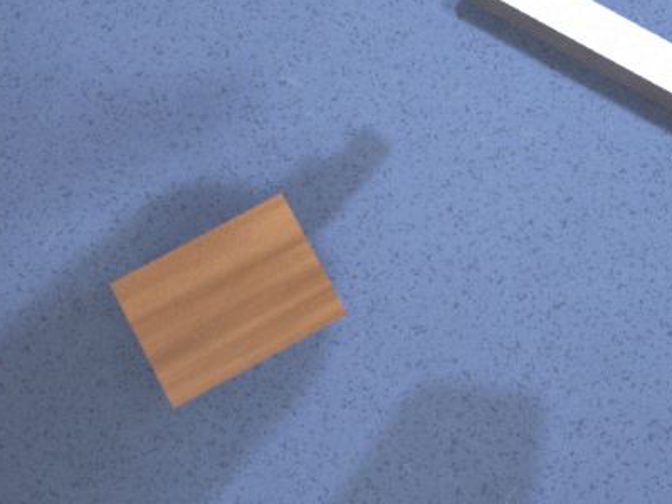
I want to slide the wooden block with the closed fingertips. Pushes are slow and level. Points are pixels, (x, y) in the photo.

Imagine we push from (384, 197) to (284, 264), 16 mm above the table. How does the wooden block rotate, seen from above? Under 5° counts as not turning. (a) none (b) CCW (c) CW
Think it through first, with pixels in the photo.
In the photo, it goes mostly left.
The center of mass is at (230, 297).
The push's line passes through the center of mass.
Pushing left, through the center of mass, slides it with almost no turn.
Answer: a
